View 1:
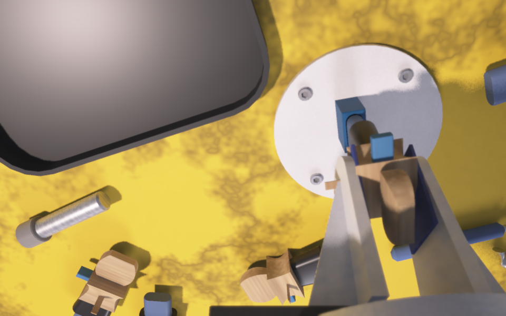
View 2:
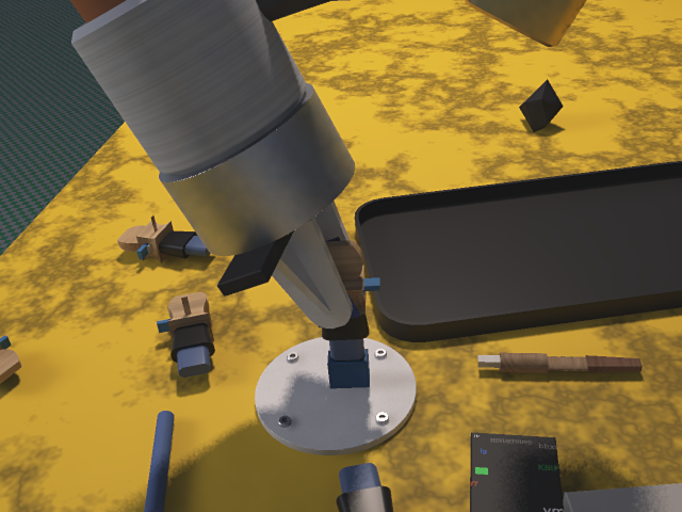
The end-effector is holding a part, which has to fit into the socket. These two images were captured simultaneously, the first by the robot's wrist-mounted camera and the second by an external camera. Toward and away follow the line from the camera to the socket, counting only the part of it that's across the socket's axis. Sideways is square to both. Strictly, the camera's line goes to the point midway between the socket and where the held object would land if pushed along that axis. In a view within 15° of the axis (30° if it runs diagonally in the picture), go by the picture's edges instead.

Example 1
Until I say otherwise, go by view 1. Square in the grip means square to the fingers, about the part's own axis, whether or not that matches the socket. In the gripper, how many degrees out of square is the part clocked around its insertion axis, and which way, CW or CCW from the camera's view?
11° CCW
